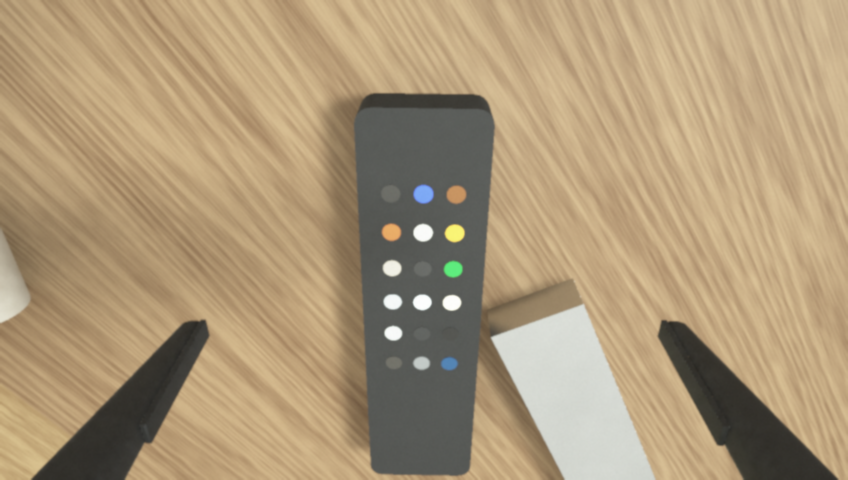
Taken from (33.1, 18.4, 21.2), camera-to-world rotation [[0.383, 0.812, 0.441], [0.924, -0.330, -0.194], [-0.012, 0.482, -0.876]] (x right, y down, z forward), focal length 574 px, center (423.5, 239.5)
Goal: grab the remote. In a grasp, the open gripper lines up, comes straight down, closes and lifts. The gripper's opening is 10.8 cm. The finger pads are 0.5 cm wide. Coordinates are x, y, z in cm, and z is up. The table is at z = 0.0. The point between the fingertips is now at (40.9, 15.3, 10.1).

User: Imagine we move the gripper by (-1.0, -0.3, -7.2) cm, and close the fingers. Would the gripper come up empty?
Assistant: Yes

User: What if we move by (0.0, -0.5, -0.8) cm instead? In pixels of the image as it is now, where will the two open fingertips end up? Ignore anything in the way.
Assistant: (202, 313) and (627, 313)

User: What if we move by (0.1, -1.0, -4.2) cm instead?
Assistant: (230, 256) and (581, 255)

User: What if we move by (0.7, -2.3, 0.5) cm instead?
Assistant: (138, 389) and (579, 391)

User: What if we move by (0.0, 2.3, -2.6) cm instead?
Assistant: (313, 243) and (712, 242)

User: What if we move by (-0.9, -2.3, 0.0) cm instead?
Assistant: (104, 327) and (552, 328)

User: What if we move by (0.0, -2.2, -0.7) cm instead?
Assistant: (143, 336) and (562, 337)

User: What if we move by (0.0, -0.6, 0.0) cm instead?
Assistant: (185, 335) and (632, 335)
